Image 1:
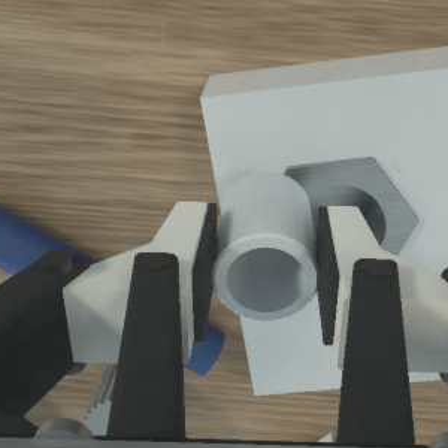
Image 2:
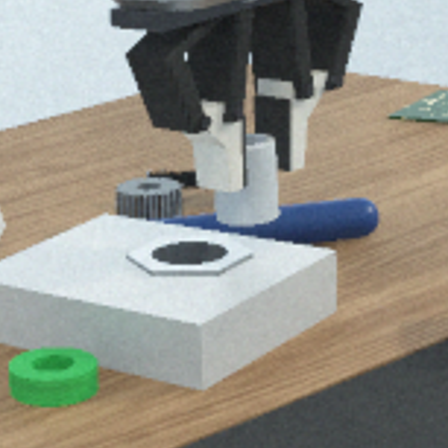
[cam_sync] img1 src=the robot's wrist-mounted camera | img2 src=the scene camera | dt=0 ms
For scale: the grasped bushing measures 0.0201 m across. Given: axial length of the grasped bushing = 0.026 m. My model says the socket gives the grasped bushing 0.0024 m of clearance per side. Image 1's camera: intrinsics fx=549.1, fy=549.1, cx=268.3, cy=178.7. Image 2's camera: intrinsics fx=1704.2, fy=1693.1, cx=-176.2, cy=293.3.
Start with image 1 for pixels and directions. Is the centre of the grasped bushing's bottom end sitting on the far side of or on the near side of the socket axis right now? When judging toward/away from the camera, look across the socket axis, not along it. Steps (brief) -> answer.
Image 1: leading end at (266, 211), socket at (336, 229)
Image 2: leading end at (247, 216), socket at (189, 253)
Let g be the gap along the axis, d the offset away from image 1's camera, and s the offset to the right in image 1
s ≈ -16.3 mm
In image 1 it looks -7.0 mm out along the axis: 0.5 g + 0.86 d + 0.1 s = -7.0
In image 2 it looks 11.3 mm out along the axis: 0.95 g + 0.18 d - 0.26 s = 11.3
Solving: g = 9.7 mm, d = -11.9 mm
=> Near side

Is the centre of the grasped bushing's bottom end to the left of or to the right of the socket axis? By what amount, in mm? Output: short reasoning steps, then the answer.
Leading end at (266, 211), socket at (336, 229)
Gap along the axis ≈ 9.8 mm
Pushed straight in, it lands at (267, 192)
Its miss has a component of 65.7 px left
Scale that way ≈ 4.04 px/mm
Offset = 65.7 / 4.04 = 16.3 mm
=> 16.3 mm left

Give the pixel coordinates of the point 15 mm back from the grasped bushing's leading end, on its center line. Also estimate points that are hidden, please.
(266, 247)

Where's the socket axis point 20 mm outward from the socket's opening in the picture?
(345, 275)

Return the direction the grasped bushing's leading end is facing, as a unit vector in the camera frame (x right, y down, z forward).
[0.00, -0.44, 0.90]

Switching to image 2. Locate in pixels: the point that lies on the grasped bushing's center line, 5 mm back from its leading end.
(246, 202)

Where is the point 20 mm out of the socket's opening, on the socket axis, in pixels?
(187, 195)

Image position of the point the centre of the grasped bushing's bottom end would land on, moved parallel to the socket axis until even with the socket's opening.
(248, 244)

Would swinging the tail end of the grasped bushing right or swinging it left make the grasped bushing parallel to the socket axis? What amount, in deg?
2° right
